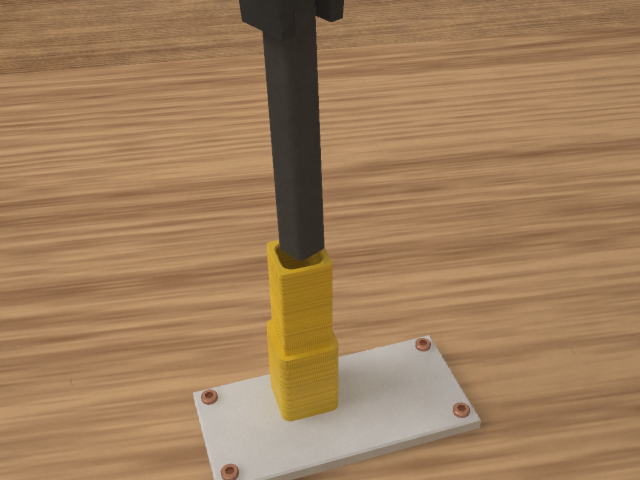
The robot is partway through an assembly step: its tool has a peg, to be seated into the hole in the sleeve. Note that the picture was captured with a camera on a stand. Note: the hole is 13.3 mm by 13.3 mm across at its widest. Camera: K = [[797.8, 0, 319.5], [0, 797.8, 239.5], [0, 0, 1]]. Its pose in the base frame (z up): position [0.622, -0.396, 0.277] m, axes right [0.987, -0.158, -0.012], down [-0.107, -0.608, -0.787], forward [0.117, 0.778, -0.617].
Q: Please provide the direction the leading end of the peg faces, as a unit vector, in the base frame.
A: [0.02, -0.04, -1.00]

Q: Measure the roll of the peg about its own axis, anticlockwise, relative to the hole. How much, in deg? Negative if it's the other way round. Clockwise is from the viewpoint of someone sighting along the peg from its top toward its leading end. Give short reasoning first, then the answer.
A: Across its leading end, its midline runs from (288,254) to (315,239)
Matched to the hole, that would run from (284,250) to (319,243)
So it's rolled about 25° anticlockwise
So: 25

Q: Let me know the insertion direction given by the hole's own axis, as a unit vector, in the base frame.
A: [0.00, 0.00, -1.00]

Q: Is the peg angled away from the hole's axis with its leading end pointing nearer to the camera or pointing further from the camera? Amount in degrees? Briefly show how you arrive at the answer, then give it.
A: Leading end at (302,246)
50 mm back along its center line: (293,106)
If it were straight, that would be at (297,109)
The difference has a component of 3.4 px further from the camera
At about 1.7 px/mm, that's 3.4 / 1.7 = 2.0 mm
Its top leans asin(2.0 / 50) = 2° that way, so its leading end points nearer to the camera
So: Nearer, 2 degrees

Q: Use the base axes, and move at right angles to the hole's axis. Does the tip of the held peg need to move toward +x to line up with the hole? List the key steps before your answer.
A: Move to the right ≈ -1.0 mm, along [0.99, -0.12, 0.00]
Move further from the camera ≈ -0.2 mm, along [0.12, 0.99, 0.00]
x: -1.0 × 0.99 + -0.2 × 0.12 = -1.0 mm
So: No
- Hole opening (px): (299,253)
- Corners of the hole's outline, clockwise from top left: (273,245), (312,237), (324,261), (284,270)
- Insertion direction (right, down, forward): [0.01, 0.79, 0.62]
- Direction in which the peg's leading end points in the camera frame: [0.03, 0.81, 0.59]
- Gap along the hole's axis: 2.5 mm
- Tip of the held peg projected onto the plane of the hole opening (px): (302,252)
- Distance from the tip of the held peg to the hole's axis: 1.1 mm
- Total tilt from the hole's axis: 3 degrees
